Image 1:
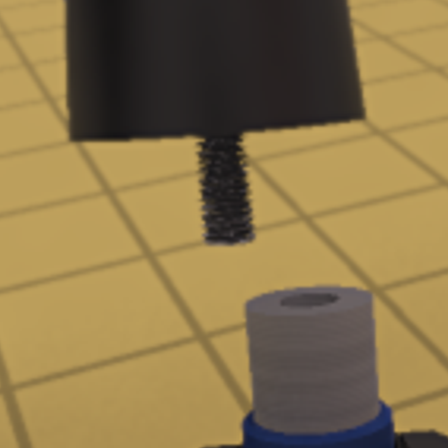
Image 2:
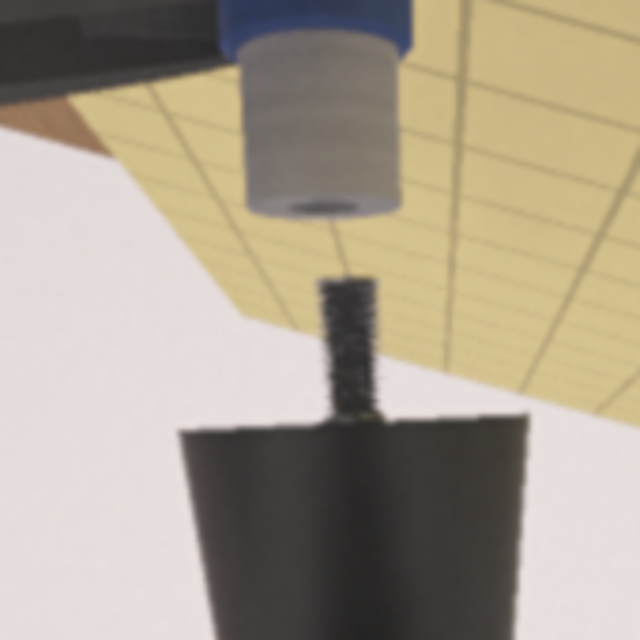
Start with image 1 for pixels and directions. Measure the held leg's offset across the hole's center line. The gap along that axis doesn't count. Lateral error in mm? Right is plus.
-8.1 mm
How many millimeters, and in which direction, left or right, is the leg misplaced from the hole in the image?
8.1 mm, left
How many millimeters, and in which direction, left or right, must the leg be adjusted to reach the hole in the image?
8.1 mm, right
